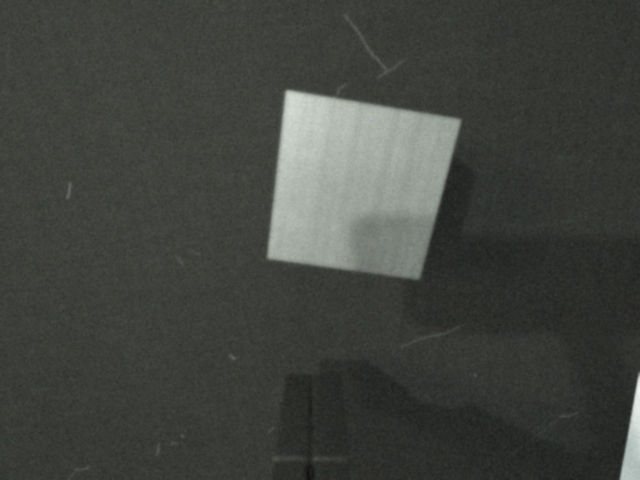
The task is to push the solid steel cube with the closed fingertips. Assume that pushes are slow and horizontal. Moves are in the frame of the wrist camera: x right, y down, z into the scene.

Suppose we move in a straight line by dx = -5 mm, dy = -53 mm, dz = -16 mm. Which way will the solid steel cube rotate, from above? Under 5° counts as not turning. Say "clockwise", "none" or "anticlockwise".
clockwise
